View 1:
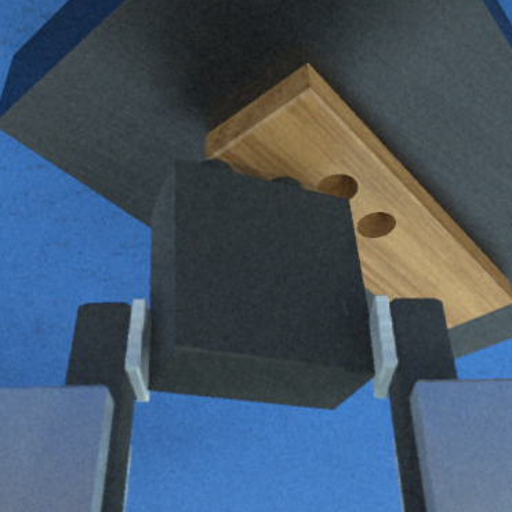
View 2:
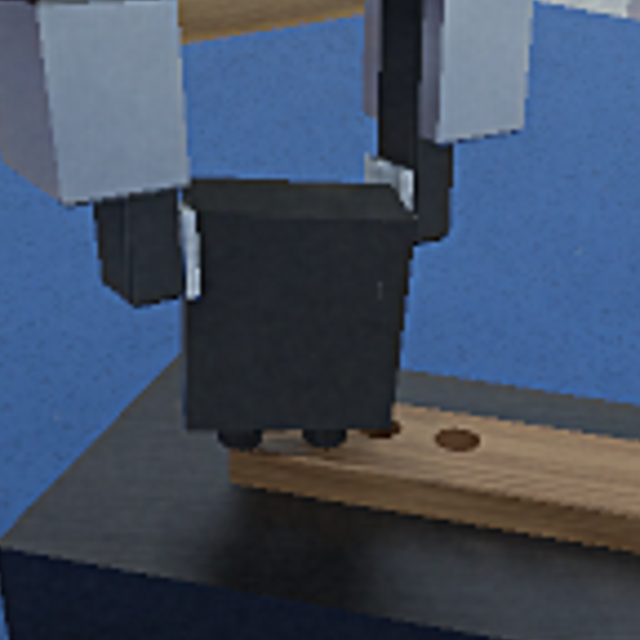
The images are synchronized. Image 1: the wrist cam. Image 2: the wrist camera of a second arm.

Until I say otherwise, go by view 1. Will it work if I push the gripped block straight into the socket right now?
No. Tilt the gripped block's rear end 2° left and 3° toward the camera, pivoting on its tip. Turn it 27° clockwise, as seen from its rear end. Move the gripped block 23.8 mm right and 13.1 mm away from the camera. Then guide it straight in.

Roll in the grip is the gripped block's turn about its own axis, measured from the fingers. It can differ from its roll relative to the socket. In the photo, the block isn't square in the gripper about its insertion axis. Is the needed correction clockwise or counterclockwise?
Counterclockwise

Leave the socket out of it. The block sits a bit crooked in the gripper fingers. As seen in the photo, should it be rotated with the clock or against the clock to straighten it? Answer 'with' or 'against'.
against
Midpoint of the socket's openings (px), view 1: (357, 207)
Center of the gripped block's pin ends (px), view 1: (248, 180)
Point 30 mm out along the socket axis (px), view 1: (372, 315)
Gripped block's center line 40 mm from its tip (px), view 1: (260, 341)
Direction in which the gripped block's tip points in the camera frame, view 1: [-0.07, -0.86, 0.51]
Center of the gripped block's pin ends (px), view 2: (282, 439)
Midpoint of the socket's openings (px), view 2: (417, 433)
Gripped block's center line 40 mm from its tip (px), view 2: (295, 244)
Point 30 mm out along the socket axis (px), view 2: (425, 293)
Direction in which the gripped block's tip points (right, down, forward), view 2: [-0.14, 0.84, 0.53]
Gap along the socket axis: 1.0 mm
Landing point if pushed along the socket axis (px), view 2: (282, 444)
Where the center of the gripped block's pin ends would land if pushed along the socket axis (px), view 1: (248, 176)

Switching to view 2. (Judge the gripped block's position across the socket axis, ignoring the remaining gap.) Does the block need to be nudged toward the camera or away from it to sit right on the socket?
Away from it

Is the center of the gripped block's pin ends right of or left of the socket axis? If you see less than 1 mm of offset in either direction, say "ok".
Left
